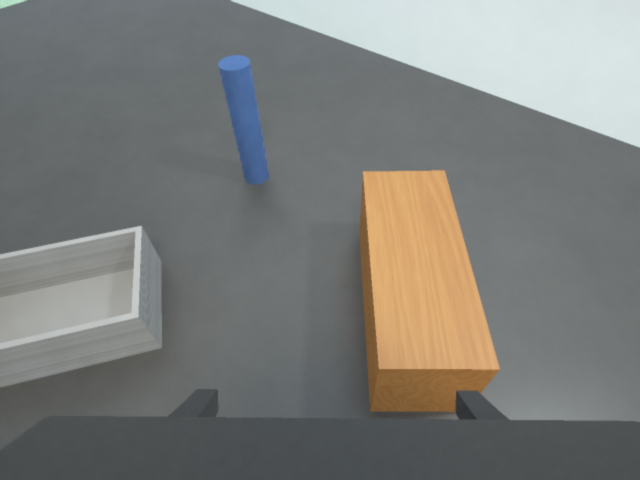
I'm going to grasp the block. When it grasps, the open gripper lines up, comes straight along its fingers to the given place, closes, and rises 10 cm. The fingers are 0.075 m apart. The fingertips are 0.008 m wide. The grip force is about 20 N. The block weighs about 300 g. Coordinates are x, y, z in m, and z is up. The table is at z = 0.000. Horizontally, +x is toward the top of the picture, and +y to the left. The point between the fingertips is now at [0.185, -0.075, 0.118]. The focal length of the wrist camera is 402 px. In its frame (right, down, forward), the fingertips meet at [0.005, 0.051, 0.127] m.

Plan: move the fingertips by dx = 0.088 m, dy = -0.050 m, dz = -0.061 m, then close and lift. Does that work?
Yes

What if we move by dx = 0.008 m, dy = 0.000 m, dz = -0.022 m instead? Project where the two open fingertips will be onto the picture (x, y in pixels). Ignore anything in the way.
[234, 398] and [437, 399]

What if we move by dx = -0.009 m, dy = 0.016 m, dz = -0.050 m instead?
[203, 464] and [391, 466]

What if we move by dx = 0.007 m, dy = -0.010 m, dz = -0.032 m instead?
[265, 410] and [459, 411]

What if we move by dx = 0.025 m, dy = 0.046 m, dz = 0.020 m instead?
[76, 302] and [308, 301]

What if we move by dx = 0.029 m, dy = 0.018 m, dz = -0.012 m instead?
[190, 334] and [383, 334]

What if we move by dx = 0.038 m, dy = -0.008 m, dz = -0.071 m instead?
[276, 370] and [423, 371]

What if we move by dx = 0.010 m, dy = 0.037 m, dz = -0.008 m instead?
[122, 378] and [335, 379]

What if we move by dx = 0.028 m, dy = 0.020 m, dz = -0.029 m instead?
[197, 355] and [376, 355]
